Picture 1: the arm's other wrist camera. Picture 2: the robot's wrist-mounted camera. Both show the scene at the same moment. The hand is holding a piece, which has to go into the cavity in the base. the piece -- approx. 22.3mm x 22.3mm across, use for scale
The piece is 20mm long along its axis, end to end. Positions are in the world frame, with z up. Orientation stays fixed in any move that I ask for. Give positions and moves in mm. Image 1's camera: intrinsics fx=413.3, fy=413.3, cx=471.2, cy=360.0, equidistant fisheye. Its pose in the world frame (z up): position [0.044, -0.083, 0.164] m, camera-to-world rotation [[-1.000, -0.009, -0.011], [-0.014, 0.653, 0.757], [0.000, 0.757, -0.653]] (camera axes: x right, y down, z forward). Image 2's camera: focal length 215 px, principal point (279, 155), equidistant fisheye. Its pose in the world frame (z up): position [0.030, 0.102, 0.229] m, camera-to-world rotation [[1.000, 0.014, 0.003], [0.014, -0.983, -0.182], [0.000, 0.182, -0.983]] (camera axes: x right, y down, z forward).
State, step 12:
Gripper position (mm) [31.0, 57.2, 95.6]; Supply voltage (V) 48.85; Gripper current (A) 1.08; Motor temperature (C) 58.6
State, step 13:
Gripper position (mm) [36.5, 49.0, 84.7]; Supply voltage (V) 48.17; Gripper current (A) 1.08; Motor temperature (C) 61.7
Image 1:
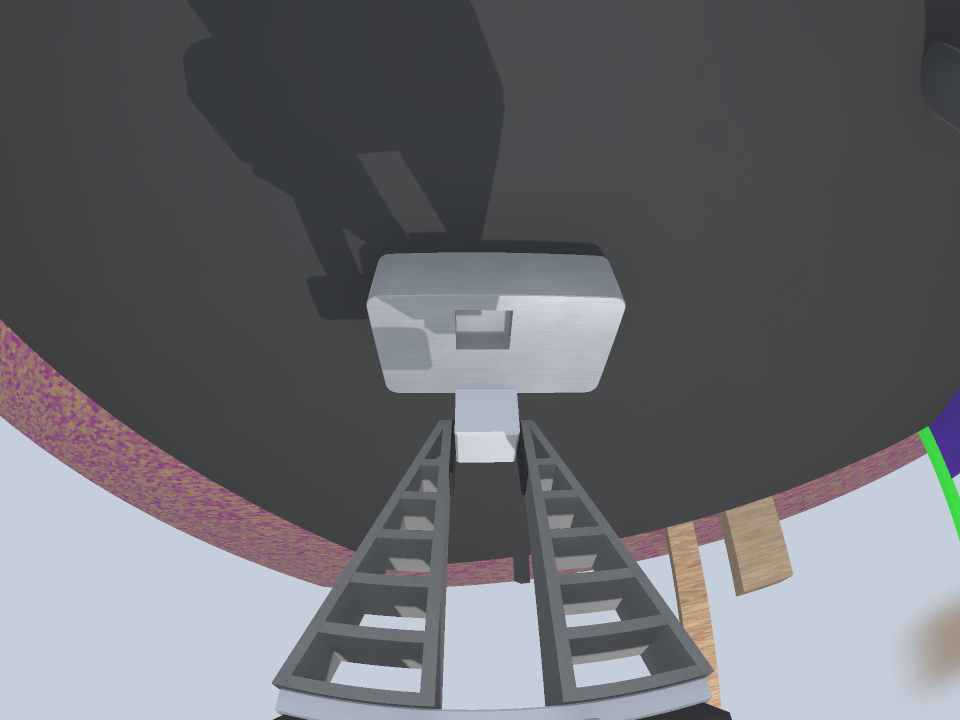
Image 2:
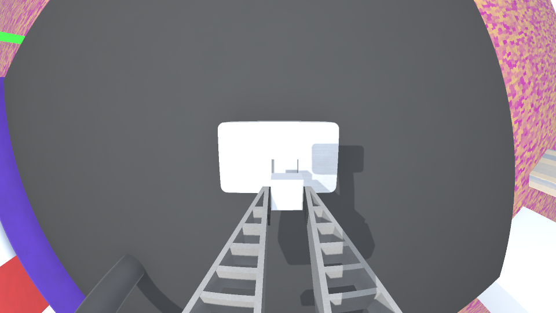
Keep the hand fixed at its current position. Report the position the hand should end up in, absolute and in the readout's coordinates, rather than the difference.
[36.5, 49.0, 84.7]
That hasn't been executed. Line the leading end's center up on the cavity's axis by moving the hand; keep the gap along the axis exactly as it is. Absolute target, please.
[36.5, 49.4, 84.7]
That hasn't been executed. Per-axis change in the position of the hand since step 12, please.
[5.5, -8.2, -10.9]
